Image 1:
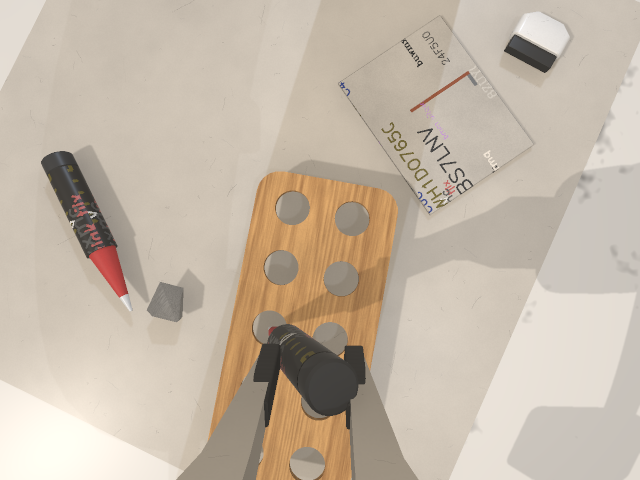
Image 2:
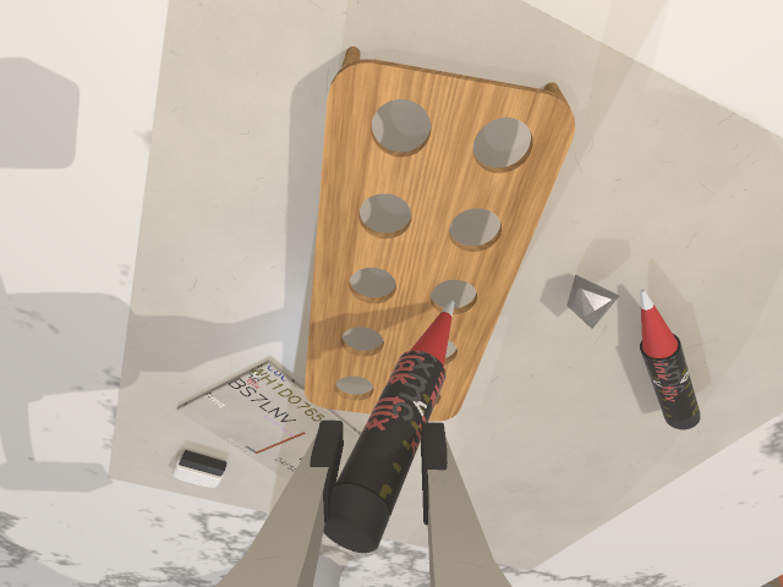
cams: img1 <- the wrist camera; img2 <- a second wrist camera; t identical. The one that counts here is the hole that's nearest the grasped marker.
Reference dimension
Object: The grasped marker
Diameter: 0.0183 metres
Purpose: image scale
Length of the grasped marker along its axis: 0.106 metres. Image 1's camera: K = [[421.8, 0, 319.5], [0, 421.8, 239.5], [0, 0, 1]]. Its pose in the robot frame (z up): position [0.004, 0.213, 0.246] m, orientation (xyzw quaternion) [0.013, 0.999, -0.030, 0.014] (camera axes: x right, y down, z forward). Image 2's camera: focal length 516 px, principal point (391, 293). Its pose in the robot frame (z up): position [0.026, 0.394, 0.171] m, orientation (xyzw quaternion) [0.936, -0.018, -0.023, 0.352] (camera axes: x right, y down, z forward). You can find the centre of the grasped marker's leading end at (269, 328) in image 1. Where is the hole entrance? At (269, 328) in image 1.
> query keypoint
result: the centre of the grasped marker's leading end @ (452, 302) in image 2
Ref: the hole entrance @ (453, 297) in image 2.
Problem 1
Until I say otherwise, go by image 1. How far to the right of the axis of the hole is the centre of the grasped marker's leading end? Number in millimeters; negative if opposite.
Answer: 0.6
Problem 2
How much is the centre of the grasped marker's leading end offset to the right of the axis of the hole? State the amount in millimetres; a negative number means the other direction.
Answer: 0.6
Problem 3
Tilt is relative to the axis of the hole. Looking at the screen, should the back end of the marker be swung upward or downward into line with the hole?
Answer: upward
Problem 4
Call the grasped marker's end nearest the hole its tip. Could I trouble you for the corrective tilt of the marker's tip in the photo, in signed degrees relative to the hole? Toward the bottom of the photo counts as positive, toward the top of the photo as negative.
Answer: +2°
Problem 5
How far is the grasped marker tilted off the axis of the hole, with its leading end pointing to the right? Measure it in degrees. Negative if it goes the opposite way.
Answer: -19
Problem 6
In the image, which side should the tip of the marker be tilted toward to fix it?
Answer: Right
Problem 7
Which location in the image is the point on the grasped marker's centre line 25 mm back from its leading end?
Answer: (279, 337)
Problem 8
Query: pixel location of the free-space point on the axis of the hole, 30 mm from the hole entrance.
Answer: (260, 337)
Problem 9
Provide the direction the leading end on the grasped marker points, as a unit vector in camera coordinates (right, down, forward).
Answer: [-0.30, 0.02, 0.95]
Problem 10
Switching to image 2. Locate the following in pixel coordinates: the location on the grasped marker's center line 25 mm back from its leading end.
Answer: (434, 341)
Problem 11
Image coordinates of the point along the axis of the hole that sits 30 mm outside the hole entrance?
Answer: (458, 350)
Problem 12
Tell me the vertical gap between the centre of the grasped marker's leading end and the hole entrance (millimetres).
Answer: 2.3 mm
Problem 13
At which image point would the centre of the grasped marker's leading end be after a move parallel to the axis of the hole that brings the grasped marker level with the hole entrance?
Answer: (452, 298)
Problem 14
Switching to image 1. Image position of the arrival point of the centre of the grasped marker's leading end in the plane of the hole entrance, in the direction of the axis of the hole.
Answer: (270, 327)
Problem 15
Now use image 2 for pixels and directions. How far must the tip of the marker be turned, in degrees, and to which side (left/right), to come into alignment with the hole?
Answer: 19 degrees, left
